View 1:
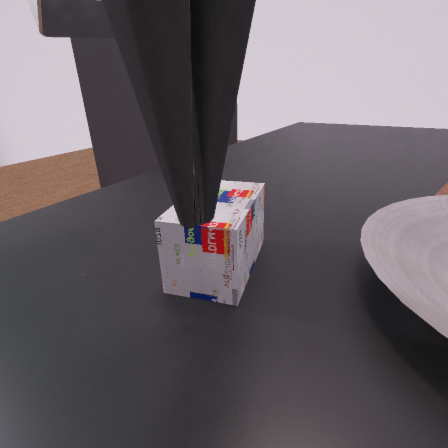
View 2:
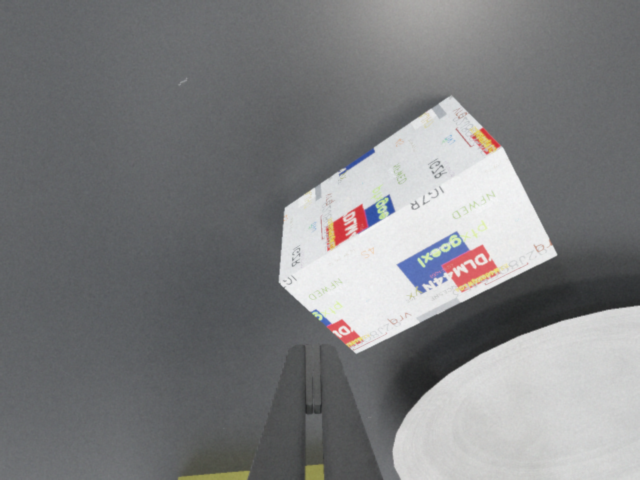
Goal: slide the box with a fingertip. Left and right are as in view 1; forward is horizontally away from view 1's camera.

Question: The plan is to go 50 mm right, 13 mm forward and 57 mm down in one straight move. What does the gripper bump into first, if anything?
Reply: The box
